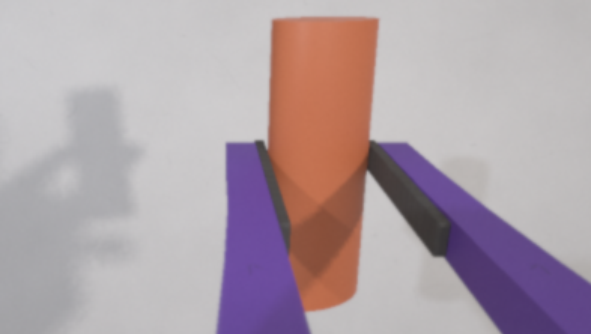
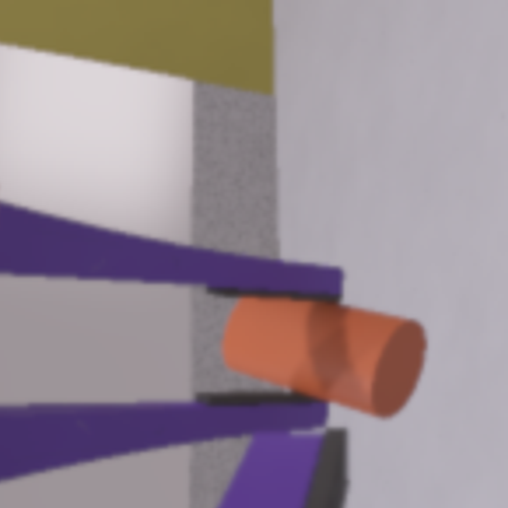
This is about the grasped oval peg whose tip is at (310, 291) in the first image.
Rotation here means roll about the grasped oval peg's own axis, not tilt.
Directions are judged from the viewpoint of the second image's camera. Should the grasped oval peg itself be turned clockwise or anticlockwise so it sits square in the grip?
anticlockwise
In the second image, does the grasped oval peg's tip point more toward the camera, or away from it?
toward
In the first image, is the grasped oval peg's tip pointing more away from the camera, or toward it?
away
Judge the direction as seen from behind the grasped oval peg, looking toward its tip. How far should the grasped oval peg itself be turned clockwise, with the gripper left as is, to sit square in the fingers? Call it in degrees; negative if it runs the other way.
18
